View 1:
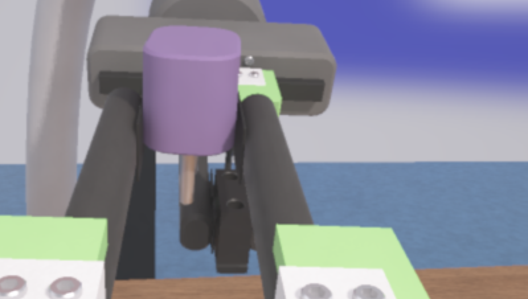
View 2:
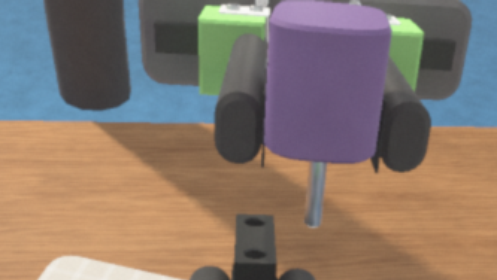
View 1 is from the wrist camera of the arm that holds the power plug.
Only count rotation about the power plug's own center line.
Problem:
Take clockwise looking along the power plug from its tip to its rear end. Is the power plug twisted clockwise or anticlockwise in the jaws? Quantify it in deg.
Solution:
4 deg anticlockwise

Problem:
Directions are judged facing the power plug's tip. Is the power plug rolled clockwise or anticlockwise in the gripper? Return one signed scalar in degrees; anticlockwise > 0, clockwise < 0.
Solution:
+4

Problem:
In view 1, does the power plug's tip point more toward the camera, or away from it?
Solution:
Away
